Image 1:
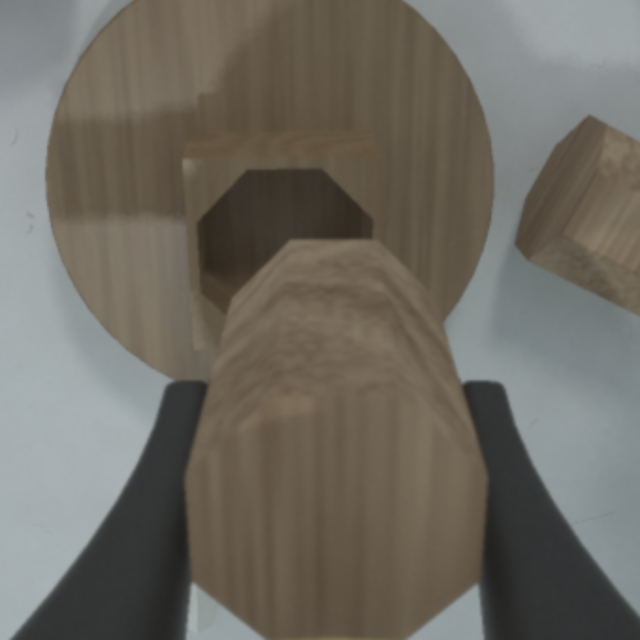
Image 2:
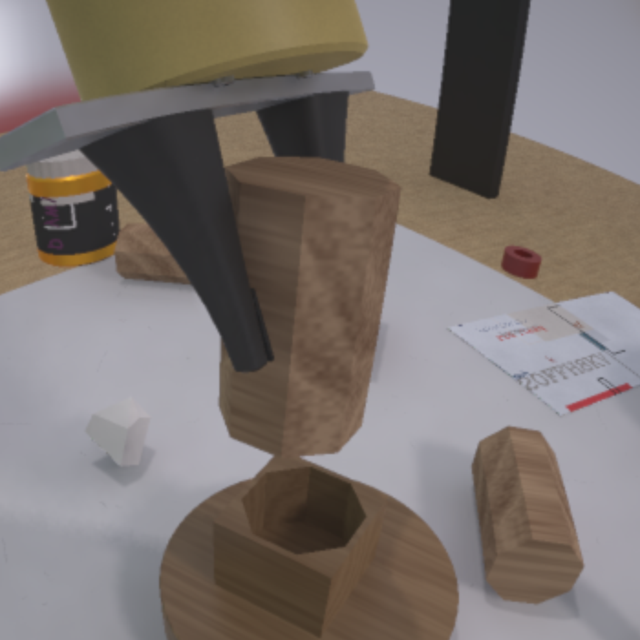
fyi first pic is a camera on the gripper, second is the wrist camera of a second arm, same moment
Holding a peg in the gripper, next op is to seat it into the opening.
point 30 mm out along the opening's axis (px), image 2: (312, 432)

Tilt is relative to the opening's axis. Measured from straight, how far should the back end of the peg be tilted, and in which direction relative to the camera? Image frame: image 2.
3.5°, toward the camera

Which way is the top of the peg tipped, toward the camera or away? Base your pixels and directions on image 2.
away
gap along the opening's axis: 39.1 mm
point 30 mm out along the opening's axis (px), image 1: (290, 302)
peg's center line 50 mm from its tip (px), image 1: (335, 471)
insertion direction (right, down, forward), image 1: [-0.07, -0.42, 0.90]
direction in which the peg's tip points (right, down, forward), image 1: [-0.01, -0.43, 0.90]

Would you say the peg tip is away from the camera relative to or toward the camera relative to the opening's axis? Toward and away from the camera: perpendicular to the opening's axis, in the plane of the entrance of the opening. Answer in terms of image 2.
toward

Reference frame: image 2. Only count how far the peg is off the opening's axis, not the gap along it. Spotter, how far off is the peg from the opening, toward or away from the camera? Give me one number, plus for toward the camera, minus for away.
+5.0 mm
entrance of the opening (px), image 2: (303, 507)
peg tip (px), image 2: (289, 415)
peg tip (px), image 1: (333, 337)
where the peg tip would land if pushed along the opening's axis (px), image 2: (282, 517)
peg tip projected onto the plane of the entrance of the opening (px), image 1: (321, 272)
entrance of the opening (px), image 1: (286, 256)

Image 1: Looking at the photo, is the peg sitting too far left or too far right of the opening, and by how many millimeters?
Too far right, 6.8 mm
